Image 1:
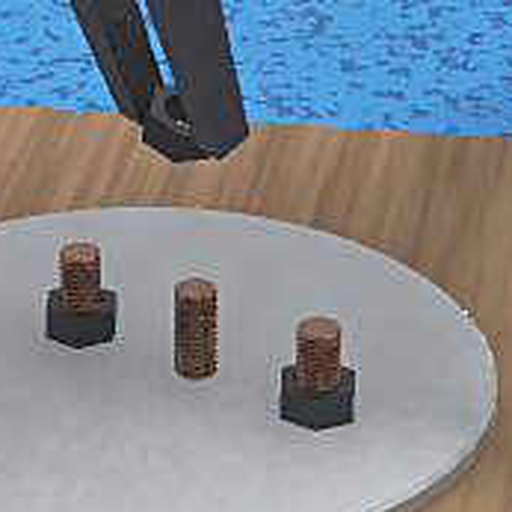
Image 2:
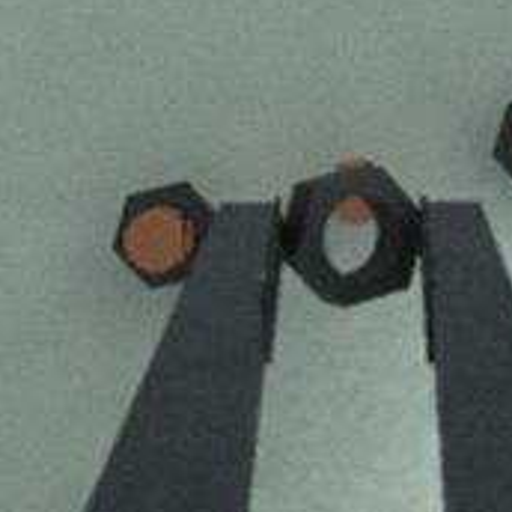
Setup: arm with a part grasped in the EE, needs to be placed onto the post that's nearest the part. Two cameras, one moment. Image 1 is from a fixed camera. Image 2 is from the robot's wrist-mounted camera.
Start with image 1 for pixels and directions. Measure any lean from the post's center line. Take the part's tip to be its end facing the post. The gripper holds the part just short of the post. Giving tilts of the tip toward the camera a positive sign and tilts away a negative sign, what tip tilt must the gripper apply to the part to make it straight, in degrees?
+17°

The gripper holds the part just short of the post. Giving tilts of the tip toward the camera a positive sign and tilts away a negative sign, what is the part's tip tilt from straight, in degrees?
-17°

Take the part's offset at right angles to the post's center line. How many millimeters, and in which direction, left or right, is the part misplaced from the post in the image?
3.2 mm, left

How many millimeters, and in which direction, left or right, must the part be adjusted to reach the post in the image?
3.2 mm, right

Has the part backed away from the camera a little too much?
No

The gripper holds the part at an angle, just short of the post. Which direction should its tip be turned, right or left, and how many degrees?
Right, 15 degrees

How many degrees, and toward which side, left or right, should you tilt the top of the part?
15 degrees, left
